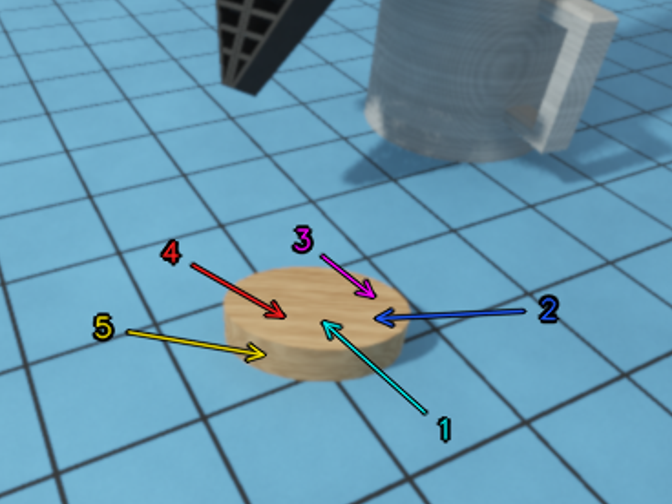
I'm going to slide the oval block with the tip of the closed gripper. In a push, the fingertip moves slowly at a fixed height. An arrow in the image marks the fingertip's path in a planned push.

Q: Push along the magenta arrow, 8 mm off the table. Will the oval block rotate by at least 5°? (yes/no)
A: yes
